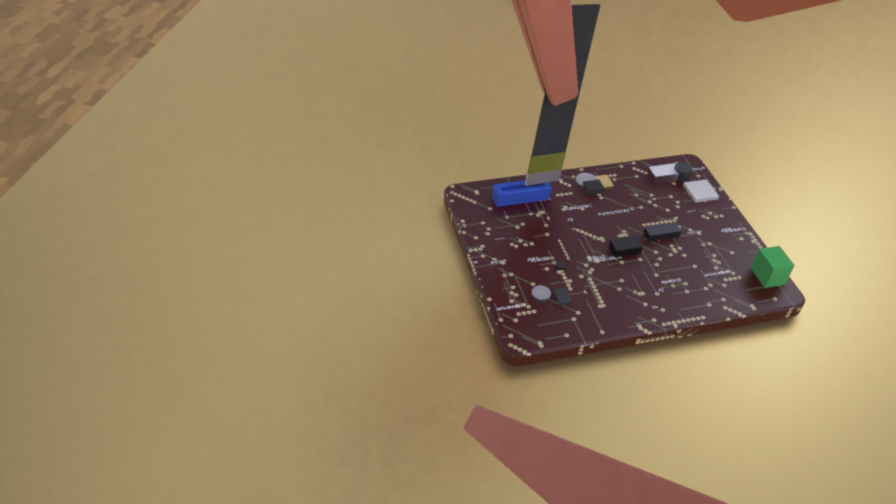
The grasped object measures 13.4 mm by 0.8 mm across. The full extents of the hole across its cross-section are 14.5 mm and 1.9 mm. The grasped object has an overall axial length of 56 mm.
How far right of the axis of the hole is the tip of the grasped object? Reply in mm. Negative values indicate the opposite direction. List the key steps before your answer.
Bottom at (542, 182), hole at (522, 185)
Gap along the axis ≈ 1.5 mm
Pushed straight in, it lands at (541, 185)
Its miss has a component of 19.0 px right
Scale that way ≈ 3.15 px/mm
Offset = 19.0 / 3.15 = 6.0 mm
Answer: +6.0
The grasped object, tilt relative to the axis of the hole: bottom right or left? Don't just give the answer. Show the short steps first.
Bottom at (542, 182)
50 mm back along its center line: (577, 26)
If it were straight, that would be at (565, 41)
The difference has a component of 10.4 px right
At about 3.61 px/mm, that's 10.4 / 3.61 = 2.9 mm
Its tail end leans asin(2.9 / 50) = 3° that way, so its bottom points left
Answer: left
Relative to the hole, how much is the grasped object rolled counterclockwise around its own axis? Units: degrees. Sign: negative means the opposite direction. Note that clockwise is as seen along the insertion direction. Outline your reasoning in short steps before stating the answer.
Across its bottom, its midline runs from (525, 185) to (558, 179)
Matched to the hole, that would run from (522, 182) to (561, 182)
So it's rolled about 16° counterclockwise
Answer: +16
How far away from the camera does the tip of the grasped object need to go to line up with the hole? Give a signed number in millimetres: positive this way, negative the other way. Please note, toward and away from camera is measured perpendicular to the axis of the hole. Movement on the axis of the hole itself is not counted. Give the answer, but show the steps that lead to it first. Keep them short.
Bottom at (542, 182), hole at (522, 185)
Gap along the axis ≈ 1.5 mm
Pushed straight in, it lands at (541, 185)
Its miss has a component of 2.4 px away from the camera
Scale that way ≈ 1.99 px/mm
Offset = 2.4 / 1.99 = 1.2 mm
Answer: -1.2
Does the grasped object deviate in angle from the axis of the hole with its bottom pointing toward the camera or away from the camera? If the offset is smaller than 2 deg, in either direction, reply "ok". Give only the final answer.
toward
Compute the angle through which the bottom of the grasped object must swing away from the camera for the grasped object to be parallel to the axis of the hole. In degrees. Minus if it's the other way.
+13
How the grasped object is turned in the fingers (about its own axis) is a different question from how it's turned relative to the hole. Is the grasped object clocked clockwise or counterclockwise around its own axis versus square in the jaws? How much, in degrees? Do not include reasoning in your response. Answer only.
counterclockwise, 16 deg
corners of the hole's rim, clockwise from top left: (499, 186), (543, 180), (545, 184), (501, 190)
